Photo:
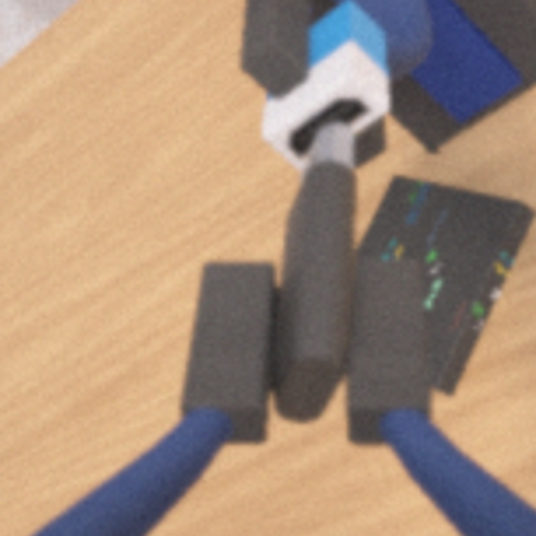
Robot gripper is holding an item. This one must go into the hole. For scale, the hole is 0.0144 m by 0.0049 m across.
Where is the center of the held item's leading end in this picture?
(323, 156)
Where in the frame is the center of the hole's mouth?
(324, 125)
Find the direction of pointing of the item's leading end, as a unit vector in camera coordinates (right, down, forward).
[0.08, -0.64, 0.76]
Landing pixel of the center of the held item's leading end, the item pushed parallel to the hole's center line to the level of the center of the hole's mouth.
(324, 125)
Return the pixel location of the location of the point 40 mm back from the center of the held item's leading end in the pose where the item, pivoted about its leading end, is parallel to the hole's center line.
(318, 362)
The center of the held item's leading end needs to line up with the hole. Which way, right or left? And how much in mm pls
0.0 mm
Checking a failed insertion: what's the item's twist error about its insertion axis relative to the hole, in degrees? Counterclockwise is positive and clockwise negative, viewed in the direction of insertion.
31°
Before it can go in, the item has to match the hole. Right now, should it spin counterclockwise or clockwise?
clockwise
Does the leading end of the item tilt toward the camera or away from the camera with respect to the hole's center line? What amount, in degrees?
toward, 4°
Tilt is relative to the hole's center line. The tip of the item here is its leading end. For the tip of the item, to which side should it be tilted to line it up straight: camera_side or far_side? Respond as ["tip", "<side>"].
["tip", "far_side"]
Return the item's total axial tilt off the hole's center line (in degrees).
5°
